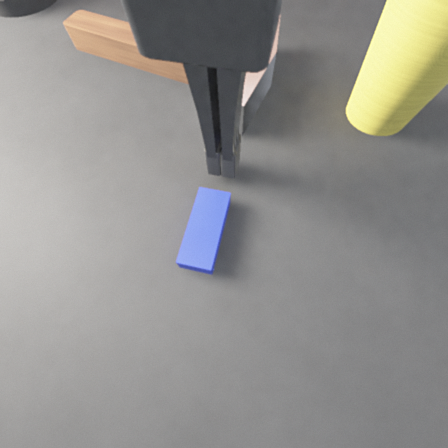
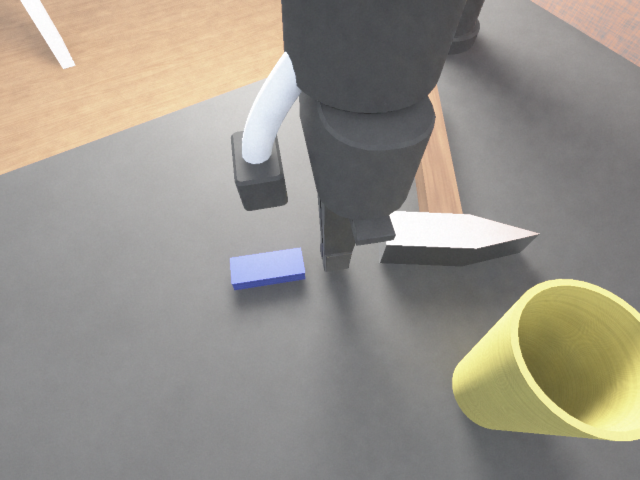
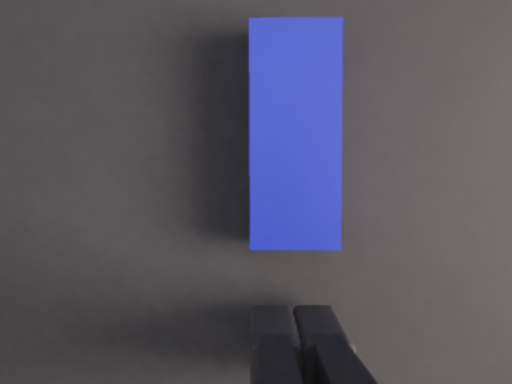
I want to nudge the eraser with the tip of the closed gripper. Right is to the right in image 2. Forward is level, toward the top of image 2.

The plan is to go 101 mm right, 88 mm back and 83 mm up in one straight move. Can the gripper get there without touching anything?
No
